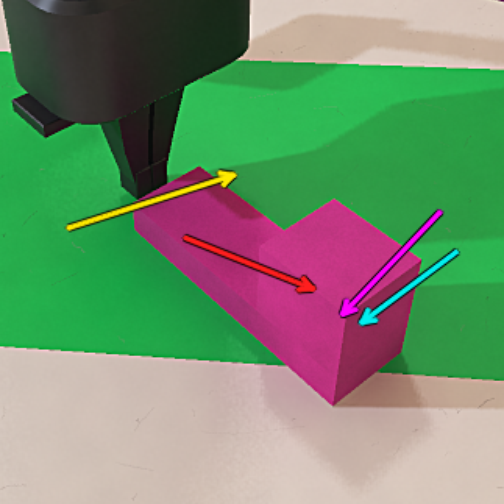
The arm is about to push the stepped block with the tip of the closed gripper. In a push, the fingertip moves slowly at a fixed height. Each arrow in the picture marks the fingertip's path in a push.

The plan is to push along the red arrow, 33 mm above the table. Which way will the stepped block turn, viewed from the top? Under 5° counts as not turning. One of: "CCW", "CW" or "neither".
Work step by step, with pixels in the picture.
The push goes from [185, 237] to [312, 288].
In the picture, it goes mostly right.
The center of mass is at [289, 278]. Projected to the push's height, it's at [291, 251].
The push's line passes below the center of mass.
Pushing right, below the center of mass, turns it counterclockwise.
Answer: CCW
